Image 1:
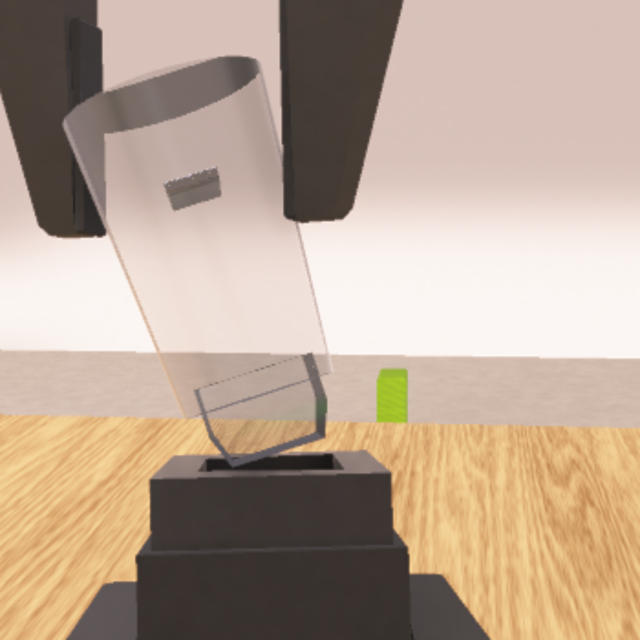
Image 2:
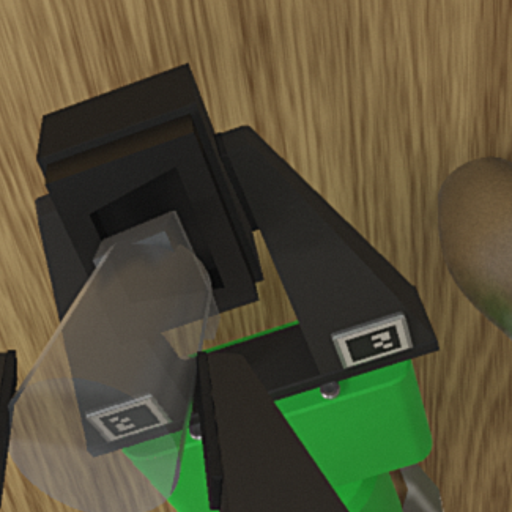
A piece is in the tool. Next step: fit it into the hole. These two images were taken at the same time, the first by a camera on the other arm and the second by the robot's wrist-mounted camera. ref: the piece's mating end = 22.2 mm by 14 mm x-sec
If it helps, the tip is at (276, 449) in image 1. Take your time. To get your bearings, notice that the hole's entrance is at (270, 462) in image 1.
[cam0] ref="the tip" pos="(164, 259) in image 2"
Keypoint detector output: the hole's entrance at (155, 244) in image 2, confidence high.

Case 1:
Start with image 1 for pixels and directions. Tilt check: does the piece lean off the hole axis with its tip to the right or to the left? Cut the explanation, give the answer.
right
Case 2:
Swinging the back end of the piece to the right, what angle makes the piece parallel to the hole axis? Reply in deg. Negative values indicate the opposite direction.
16.4
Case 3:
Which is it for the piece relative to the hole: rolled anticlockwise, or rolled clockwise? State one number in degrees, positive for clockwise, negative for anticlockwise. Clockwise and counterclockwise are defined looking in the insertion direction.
-1.5
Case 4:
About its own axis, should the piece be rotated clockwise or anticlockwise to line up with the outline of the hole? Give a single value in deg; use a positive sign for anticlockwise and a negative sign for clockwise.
-1.5
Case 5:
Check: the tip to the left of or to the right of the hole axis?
right
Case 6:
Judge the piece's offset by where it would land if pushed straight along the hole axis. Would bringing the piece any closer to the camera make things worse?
Yes
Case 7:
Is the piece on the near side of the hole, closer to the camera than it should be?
Yes
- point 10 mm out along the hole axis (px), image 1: (268, 381)
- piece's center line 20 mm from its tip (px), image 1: (225, 292)
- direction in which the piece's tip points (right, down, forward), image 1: [0.31, 0.95, -0.01]
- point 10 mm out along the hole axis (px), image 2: (157, 275)
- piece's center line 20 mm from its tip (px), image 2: (135, 333)
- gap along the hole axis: 2 mm
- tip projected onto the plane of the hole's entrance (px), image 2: (164, 253)
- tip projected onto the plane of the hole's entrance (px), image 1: (276, 464)
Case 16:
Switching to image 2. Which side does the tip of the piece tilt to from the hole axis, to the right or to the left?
right
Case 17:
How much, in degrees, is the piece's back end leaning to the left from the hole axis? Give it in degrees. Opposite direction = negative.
15.9
